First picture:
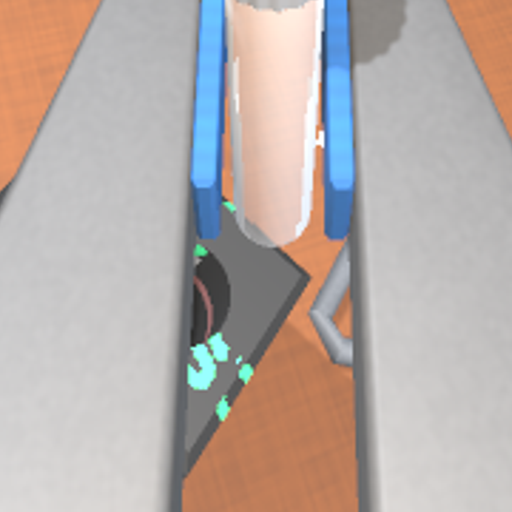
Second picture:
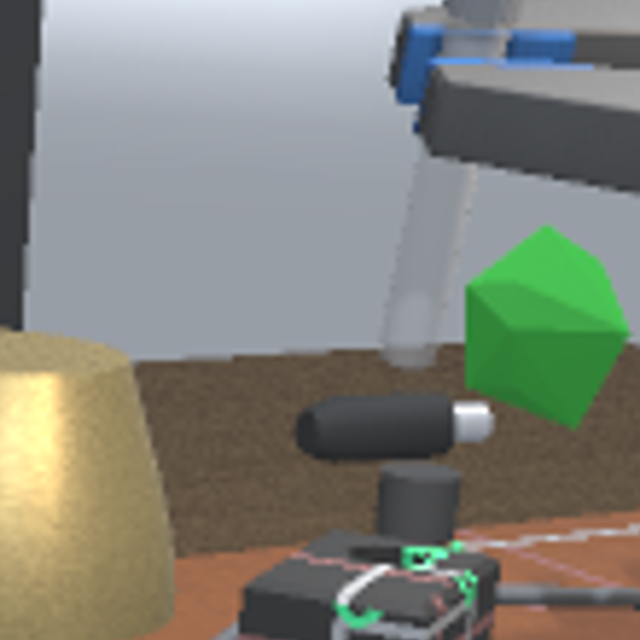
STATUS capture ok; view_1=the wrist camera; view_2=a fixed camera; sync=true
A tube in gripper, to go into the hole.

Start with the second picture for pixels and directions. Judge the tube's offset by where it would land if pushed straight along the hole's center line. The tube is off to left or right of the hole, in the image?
Left
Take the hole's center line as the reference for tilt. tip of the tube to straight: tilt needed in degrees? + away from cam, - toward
-17°
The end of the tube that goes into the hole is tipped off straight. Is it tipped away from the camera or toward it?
away
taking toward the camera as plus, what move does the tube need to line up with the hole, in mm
+1.7 mm
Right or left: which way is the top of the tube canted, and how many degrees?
Right, 5 degrees
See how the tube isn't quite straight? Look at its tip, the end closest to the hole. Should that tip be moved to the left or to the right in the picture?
Right
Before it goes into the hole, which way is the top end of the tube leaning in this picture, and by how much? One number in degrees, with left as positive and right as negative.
-5°
